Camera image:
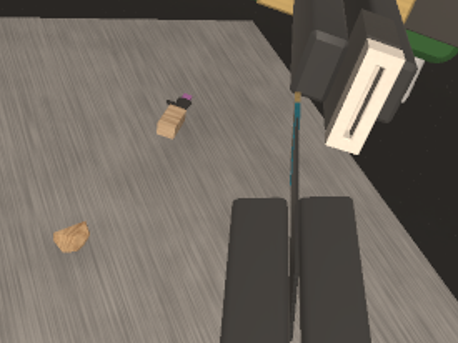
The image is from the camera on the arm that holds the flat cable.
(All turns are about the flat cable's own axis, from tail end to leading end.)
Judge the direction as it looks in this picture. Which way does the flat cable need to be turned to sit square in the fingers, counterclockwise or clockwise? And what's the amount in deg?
4 deg counterclockwise
